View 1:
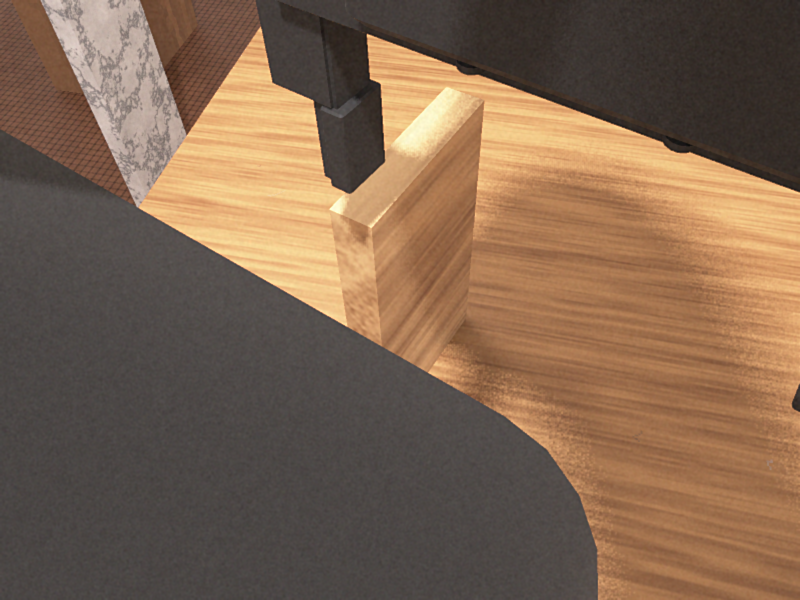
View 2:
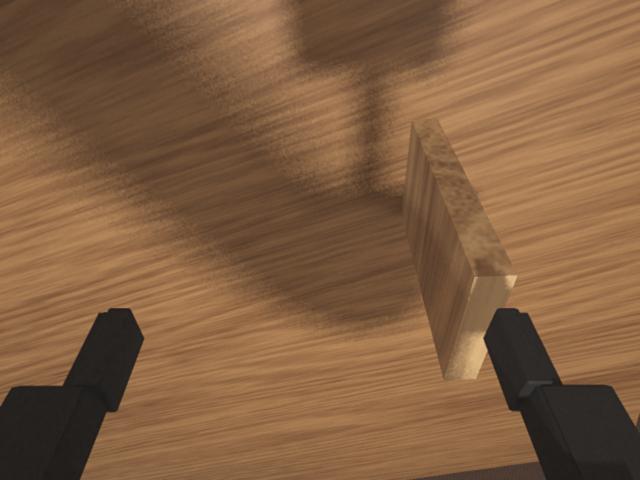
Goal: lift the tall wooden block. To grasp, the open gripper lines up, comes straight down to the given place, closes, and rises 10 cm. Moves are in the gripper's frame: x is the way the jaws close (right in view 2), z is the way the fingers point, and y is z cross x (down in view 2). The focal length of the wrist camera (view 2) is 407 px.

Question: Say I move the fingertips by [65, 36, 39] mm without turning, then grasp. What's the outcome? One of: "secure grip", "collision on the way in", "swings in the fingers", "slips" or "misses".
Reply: secure grip
